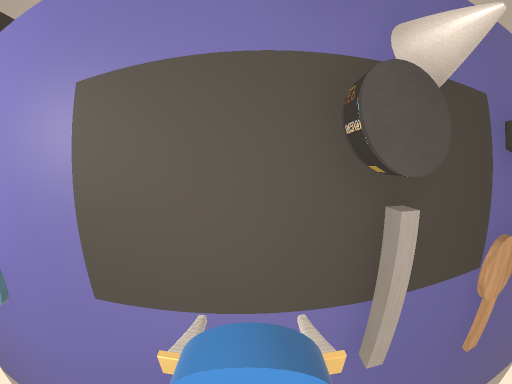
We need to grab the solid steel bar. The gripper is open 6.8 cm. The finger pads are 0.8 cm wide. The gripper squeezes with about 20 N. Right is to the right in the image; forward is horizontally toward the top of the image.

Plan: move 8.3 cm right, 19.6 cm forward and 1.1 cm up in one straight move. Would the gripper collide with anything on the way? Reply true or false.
true

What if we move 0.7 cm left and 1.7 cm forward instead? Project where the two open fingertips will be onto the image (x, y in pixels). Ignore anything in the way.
(195, 300) and (290, 301)
